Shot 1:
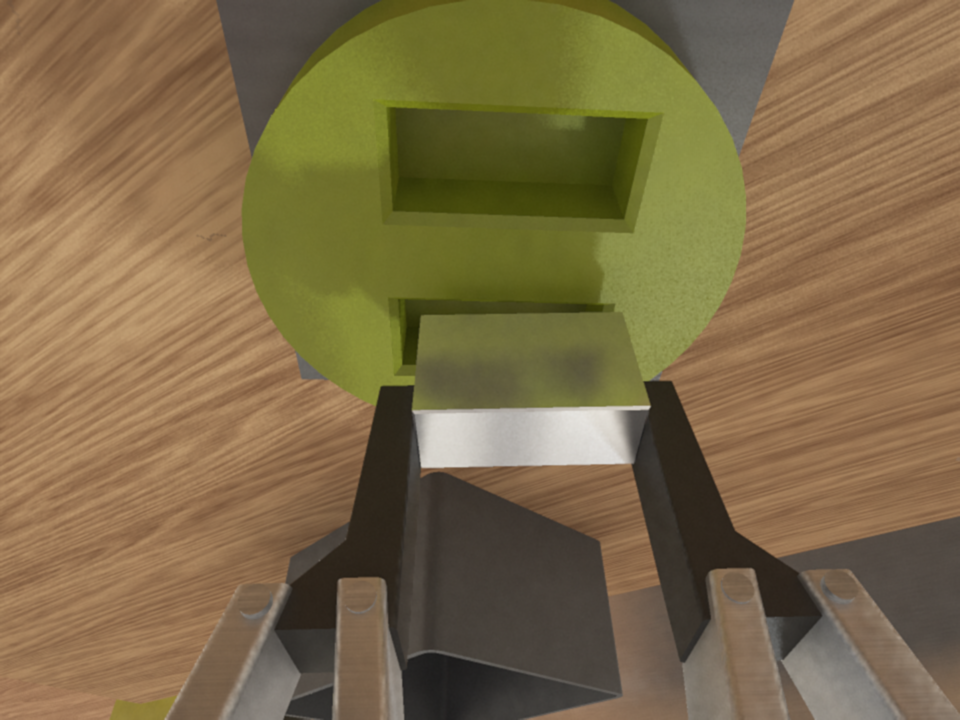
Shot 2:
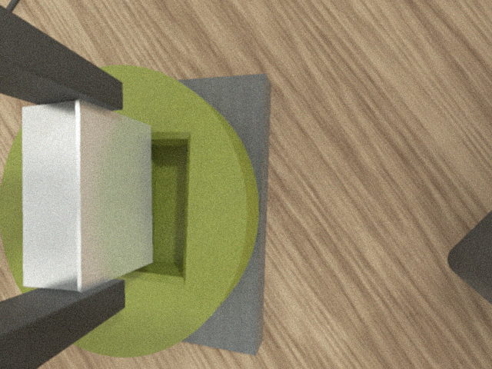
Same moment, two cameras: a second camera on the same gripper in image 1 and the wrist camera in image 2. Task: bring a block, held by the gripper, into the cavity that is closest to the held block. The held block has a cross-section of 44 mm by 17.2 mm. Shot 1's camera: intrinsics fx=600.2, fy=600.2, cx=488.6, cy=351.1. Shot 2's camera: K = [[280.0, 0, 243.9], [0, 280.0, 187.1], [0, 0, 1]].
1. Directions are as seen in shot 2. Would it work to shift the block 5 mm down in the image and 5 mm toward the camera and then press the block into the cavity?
No. Turn the block 3 degrees clockwise, as seen from its rear end. Then make that move, and guide it straight in.
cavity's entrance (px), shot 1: (499, 341)
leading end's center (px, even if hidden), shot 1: (520, 341)
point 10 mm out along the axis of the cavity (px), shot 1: (501, 370)
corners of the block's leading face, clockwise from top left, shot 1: (423, 315), (619, 312), (609, 365), (428, 368)
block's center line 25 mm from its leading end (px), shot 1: (528, 425)
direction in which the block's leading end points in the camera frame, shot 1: [-0.02, -0.68, 0.74]
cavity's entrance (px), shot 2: (155, 206)
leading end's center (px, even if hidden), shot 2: (129, 194)
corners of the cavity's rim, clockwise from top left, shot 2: (131, 138), (185, 137), (180, 279), (126, 272)
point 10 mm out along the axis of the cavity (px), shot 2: (136, 208)
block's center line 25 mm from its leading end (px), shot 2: (62, 195)
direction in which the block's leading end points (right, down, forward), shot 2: [0.27, 0.01, 0.96]
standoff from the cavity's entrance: 6 mm
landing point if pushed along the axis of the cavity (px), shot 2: (141, 193)
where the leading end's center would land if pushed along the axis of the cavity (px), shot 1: (518, 324)

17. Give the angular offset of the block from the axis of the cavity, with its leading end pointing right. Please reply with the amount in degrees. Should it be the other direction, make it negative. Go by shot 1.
0

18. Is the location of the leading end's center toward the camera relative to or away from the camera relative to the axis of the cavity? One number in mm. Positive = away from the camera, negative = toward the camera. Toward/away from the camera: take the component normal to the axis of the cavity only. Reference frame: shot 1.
-5

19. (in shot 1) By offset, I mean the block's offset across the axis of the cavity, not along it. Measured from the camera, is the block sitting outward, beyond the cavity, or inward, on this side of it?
Inward
